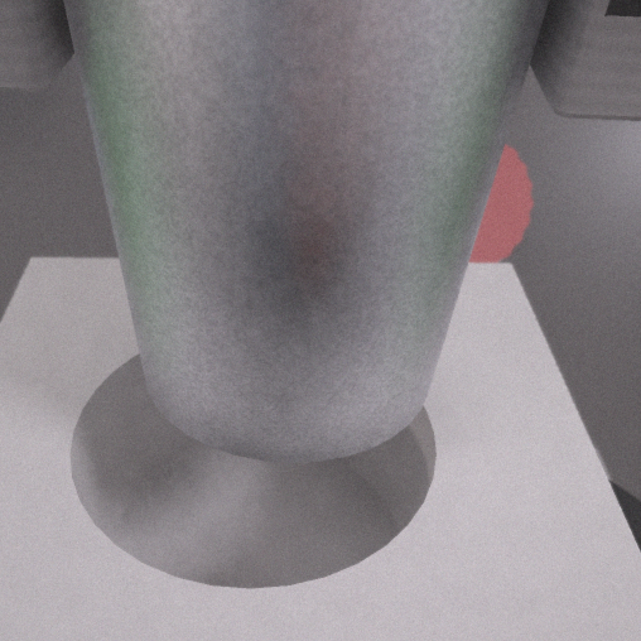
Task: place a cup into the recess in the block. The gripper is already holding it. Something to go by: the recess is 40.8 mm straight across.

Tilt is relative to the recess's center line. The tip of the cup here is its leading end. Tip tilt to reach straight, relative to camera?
2° away from the camera.
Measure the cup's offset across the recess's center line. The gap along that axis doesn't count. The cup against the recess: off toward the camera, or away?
away
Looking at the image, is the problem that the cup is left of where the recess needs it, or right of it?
It's right of it.
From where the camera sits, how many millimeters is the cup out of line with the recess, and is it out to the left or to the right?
3.7 mm, to the right
